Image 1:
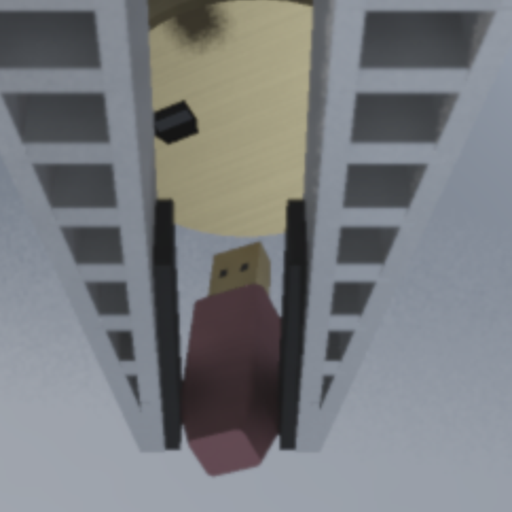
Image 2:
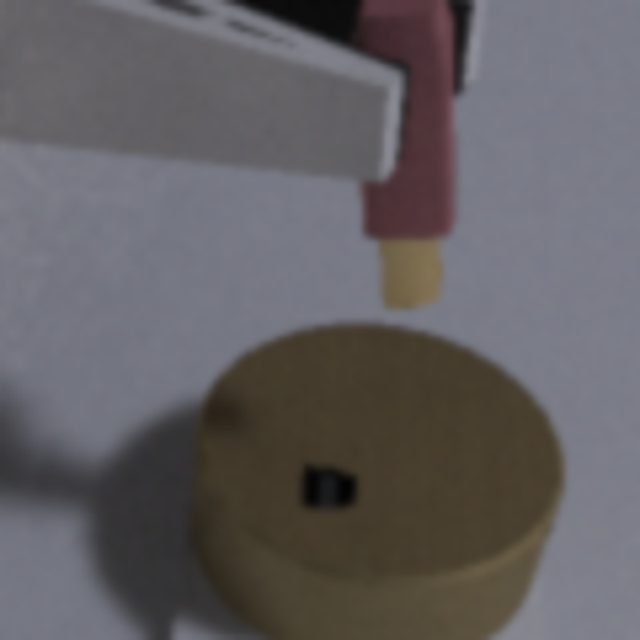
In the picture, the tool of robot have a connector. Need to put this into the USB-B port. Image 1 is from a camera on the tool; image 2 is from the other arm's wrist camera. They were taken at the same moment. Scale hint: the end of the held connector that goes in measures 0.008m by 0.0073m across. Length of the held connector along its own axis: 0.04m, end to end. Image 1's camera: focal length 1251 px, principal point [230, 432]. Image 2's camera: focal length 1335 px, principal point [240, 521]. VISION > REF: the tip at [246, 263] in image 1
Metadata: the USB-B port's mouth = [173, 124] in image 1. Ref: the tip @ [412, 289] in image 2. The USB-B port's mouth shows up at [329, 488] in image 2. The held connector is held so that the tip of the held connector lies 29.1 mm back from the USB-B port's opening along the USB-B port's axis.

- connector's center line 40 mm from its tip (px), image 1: [225, 452]
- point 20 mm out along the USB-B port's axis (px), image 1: [173, 211]
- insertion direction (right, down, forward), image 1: [-0.03, -0.83, 0.56]
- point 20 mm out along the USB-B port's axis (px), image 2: [346, 382]
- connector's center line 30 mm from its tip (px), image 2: [404, 80]
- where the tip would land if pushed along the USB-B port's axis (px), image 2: [381, 448]
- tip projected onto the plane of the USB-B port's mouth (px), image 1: [240, 134]

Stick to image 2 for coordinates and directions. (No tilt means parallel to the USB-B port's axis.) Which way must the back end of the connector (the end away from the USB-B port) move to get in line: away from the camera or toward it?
Away from the camera

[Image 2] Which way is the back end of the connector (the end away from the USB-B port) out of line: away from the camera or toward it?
Toward it

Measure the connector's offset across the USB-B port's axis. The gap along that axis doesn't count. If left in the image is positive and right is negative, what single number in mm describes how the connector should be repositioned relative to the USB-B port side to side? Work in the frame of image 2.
+6 mm

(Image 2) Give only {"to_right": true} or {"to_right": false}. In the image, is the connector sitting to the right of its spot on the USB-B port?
{"to_right": true}

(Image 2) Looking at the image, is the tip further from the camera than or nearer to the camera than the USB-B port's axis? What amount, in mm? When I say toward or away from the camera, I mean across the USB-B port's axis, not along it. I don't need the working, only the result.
further, 10 mm

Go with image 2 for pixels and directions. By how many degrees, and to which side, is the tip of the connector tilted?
10° to the right

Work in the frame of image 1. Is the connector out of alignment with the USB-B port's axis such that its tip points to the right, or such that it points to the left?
right

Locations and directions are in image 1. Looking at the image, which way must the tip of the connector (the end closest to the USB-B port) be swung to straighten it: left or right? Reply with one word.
left
